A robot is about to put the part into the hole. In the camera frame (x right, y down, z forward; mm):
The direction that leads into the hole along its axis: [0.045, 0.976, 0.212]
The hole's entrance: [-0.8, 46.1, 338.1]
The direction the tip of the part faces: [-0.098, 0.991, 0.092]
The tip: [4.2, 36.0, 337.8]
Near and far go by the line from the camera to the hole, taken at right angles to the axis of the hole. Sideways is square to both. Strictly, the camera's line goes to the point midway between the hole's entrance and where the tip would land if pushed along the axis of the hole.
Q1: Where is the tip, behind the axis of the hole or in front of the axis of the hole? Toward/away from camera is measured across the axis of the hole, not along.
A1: Behind
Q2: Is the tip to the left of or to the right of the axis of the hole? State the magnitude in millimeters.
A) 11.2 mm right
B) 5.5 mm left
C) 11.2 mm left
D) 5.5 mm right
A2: D
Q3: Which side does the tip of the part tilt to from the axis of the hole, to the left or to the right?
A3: Left
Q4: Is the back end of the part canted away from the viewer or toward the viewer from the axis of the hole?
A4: Away
